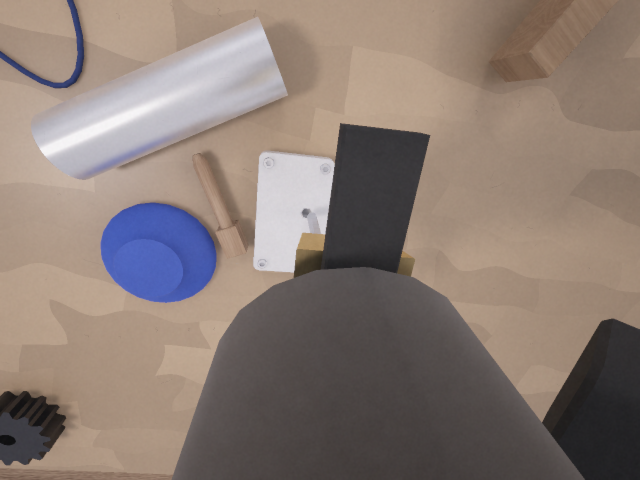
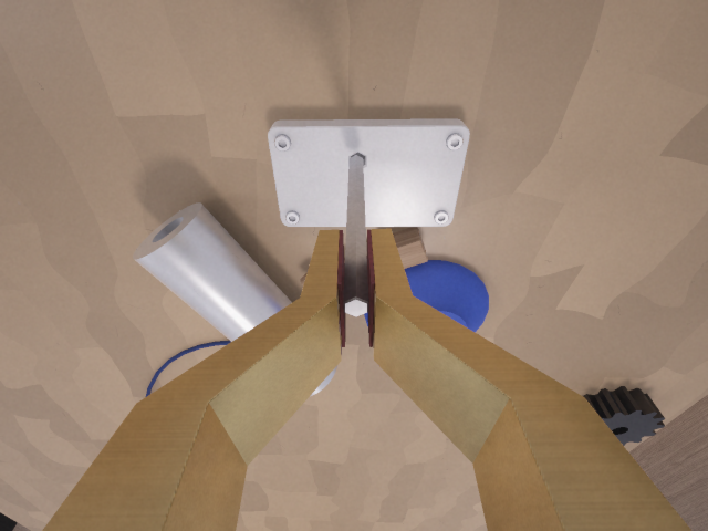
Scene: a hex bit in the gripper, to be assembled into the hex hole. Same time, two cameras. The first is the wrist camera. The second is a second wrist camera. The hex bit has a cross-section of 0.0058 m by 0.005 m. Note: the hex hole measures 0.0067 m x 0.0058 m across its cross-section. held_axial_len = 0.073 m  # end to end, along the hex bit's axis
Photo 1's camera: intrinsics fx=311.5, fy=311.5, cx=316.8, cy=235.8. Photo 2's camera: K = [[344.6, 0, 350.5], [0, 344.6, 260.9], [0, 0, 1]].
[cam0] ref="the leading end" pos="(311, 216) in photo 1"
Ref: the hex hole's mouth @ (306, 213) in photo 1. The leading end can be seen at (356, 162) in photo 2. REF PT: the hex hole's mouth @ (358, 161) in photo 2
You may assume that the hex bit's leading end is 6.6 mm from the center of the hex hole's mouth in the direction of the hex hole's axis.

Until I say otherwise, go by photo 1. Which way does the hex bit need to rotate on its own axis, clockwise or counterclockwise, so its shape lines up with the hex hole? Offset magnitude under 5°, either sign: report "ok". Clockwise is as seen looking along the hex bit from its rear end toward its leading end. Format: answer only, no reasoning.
ok
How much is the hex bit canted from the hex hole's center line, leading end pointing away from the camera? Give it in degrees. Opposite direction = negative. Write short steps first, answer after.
If it were straight, the hex bit would be seen about 19° from end-on
It's seen about 19° from end-on
Its rear end leans 19 - 19 = 0°
So: 0
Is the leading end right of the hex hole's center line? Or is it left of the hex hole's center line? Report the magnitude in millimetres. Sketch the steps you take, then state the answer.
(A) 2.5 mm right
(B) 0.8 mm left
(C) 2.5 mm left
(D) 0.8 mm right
Leading end at (311, 216), hex hole at (306, 213)
Gap along the axis ≈ 6.6 mm
Pushed straight in, it lands at (310, 212)
Its miss has a component of 4.2 px right
Scale that way ≈ 1.67 px/mm
Offset = 4.2 / 1.67 = 2.5 mm
So: A
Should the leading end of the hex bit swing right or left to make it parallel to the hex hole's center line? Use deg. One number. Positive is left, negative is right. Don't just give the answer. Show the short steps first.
Leading end at (311, 216)
20 mm back along its center line: (314, 228)
If it were straight, that would be at (314, 228)
The difference has a component of 0.0 px right
At about 1.92 px/mm, that's 0.0 / 1.92 = 0.0 mm
Its rear end leans asin(0.0 / 20) = 0° that way
So: 0
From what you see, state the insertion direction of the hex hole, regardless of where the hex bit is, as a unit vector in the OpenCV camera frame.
[-0.09, -0.38, 0.92]
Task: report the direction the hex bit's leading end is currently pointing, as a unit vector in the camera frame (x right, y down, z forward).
[-0.09, -0.38, 0.92]
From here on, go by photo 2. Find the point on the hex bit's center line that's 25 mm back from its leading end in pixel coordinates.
(356, 194)
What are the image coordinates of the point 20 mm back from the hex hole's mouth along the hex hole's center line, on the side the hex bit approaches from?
(358, 184)
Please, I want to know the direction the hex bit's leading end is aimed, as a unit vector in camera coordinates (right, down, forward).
[0.01, -0.62, 0.78]
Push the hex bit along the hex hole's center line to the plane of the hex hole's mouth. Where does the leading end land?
(356, 155)
